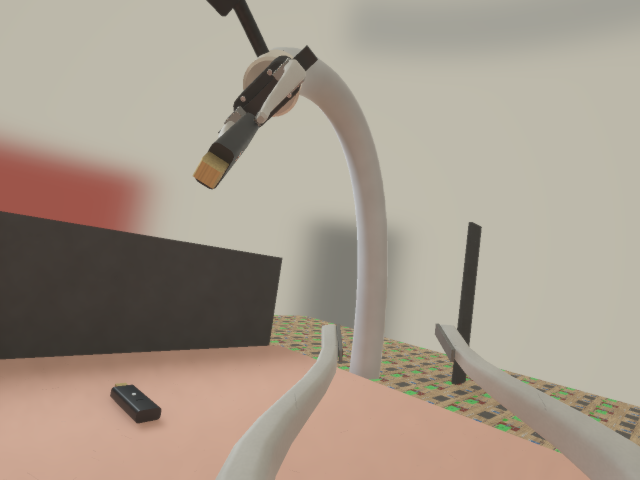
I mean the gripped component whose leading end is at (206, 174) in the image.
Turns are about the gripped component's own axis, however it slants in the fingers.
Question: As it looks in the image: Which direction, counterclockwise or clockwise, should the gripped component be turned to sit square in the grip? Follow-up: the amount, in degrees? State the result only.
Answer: clockwise, 14°
